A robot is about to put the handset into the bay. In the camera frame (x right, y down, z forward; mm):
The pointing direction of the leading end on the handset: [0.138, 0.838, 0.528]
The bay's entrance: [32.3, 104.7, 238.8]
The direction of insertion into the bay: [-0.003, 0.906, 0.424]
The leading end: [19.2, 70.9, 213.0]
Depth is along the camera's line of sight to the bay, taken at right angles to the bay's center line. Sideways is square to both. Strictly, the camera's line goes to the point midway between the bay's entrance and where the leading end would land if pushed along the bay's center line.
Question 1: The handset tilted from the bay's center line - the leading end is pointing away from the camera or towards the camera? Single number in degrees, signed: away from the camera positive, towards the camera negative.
8.3

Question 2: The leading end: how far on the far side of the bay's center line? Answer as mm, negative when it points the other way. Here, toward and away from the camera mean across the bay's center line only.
-11.0

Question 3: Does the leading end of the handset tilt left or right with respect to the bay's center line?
right

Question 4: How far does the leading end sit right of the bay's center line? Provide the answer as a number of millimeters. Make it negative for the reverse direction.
-11.7
